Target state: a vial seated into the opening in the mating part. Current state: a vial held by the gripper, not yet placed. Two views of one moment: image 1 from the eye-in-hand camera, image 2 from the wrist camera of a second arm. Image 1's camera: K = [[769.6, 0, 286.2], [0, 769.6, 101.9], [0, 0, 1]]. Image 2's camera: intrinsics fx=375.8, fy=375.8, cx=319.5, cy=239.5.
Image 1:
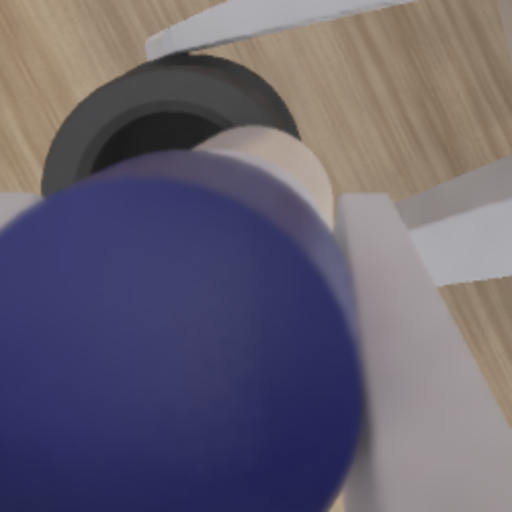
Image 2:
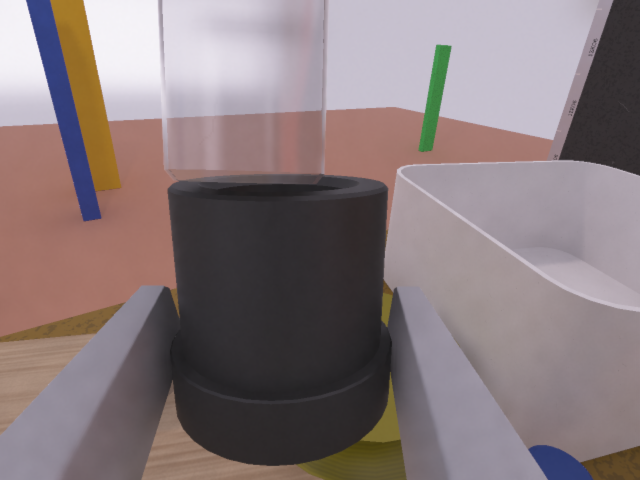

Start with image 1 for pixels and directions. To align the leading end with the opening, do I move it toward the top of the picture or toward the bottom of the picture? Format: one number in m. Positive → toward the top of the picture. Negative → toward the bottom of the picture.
0.001
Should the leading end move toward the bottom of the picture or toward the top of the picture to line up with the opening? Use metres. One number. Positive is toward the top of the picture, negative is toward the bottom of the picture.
0.001
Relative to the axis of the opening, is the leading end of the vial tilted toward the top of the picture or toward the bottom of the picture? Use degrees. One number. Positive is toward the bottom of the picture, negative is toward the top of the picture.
0
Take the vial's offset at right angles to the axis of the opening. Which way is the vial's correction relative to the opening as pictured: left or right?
Left
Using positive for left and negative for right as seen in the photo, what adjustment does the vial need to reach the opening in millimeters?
+9 mm
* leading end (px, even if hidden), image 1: (254, 203)
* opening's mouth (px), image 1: (170, 196)
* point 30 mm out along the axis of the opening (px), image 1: (110, 281)
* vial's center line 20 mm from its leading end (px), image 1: (225, 253)
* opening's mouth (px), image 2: (280, 182)
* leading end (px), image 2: (247, 181)
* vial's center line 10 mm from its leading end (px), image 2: (246, 78)
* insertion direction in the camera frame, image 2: [-0.01, 0.97, 0.25]
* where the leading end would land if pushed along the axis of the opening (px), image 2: (247, 190)
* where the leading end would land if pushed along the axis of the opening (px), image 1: (254, 201)
